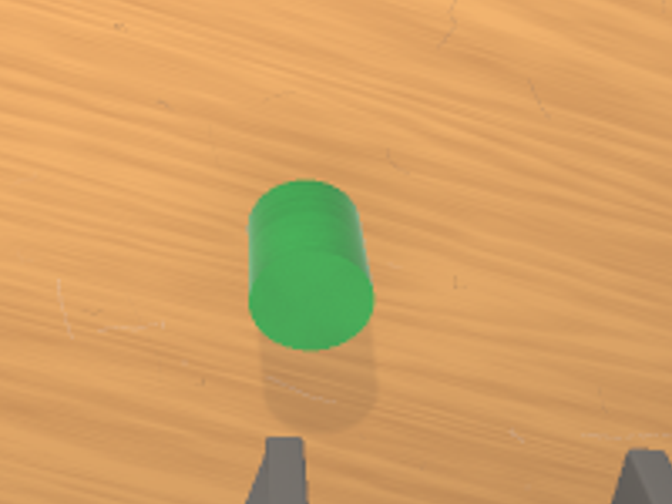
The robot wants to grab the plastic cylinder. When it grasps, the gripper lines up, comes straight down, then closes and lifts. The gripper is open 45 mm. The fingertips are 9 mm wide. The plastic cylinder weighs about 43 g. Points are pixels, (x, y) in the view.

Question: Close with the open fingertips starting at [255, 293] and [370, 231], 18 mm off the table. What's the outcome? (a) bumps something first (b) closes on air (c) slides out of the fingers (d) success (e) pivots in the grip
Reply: d
